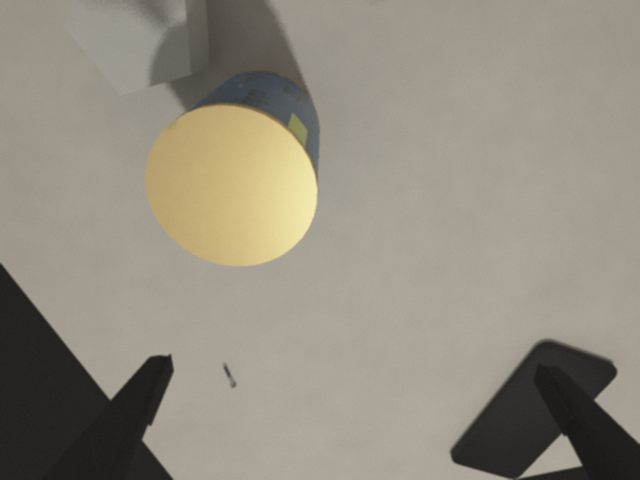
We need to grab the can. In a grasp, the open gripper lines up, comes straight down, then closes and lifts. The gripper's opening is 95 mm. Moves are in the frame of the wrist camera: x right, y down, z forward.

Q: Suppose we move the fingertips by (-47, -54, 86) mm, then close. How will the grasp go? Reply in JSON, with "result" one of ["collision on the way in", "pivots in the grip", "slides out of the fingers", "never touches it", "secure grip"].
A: {"result": "secure grip"}

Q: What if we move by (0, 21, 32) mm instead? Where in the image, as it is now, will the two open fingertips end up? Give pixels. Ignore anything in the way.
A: (204, 397) and (488, 405)

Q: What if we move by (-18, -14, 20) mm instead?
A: (134, 298) and (444, 307)
